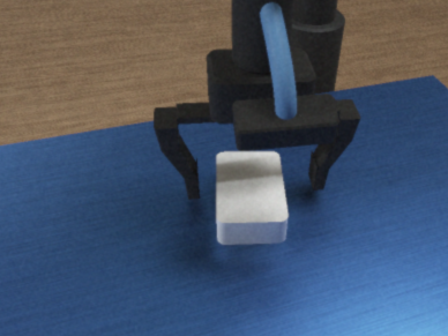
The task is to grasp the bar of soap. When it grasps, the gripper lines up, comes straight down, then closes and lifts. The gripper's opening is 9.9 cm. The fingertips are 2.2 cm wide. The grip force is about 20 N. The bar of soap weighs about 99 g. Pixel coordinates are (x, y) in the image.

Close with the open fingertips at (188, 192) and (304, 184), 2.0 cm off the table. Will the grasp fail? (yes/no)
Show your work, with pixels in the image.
Way in: clear.
The fingers overlap it by 0.5 cm from their tips.
Width at the pads: 5.7 cm
Once gripped, the pads press on it head-on.
Weight: about 99 g
Center of mass: (249, 195), 0.1 cm horizontally from the middle of where it's gripped
The pads can hold that.
Answer: no
